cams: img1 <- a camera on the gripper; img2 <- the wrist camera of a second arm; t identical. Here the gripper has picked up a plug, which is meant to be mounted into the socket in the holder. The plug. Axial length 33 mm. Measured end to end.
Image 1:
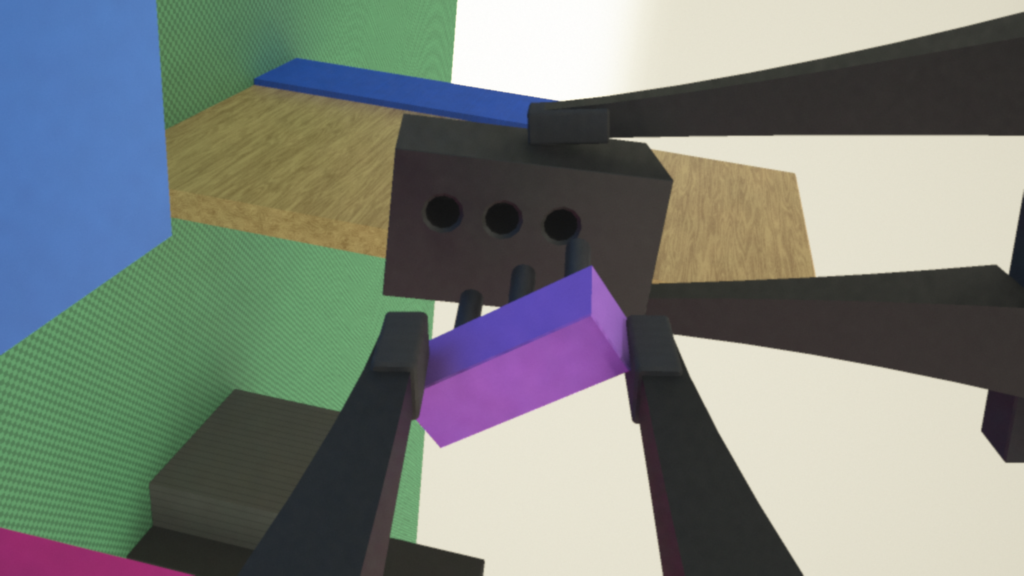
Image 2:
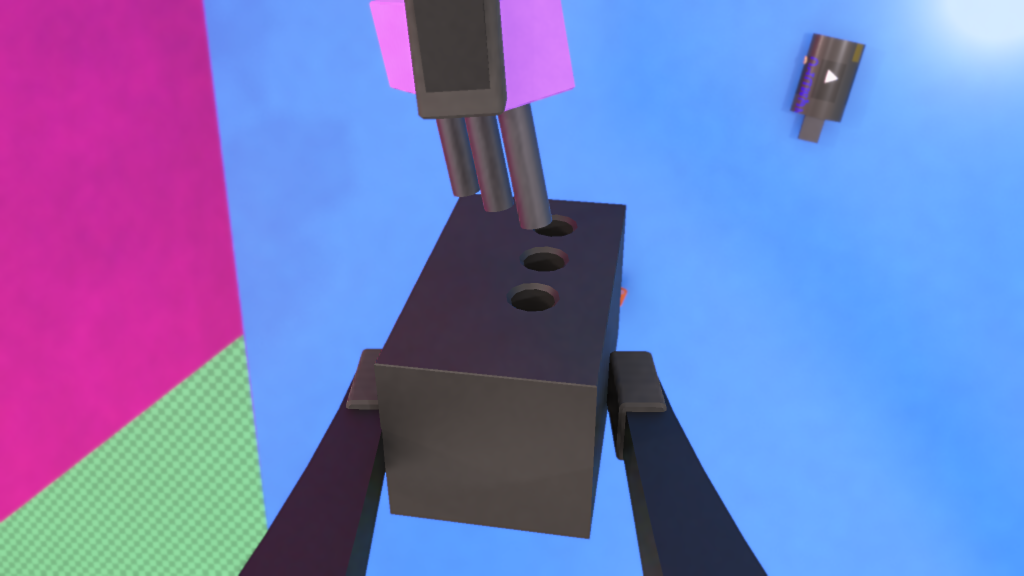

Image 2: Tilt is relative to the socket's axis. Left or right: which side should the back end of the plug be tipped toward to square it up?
Right

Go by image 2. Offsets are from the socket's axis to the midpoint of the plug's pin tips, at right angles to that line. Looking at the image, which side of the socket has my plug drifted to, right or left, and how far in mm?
Left, 7 mm

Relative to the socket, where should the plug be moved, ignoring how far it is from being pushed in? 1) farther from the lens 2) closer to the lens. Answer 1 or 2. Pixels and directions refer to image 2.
1

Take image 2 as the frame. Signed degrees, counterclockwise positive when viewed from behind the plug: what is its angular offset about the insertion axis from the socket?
+39.2

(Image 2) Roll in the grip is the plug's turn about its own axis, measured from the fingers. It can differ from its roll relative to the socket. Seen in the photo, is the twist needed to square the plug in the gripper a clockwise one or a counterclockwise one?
It's a clockwise twist.

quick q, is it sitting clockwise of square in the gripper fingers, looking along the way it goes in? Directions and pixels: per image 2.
no

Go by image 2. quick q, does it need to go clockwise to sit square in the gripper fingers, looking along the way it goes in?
yes

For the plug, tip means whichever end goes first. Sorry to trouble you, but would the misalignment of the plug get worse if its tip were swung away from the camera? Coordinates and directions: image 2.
No

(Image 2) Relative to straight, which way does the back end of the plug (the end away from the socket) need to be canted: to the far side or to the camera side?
Camera side
